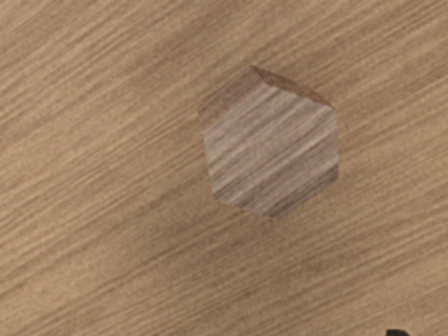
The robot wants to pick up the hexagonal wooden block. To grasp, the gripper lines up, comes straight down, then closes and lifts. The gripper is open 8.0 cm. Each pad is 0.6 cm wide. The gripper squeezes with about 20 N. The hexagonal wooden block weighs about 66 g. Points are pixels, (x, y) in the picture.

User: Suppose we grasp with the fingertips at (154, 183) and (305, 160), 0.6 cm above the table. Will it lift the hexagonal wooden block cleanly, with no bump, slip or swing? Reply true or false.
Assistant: false
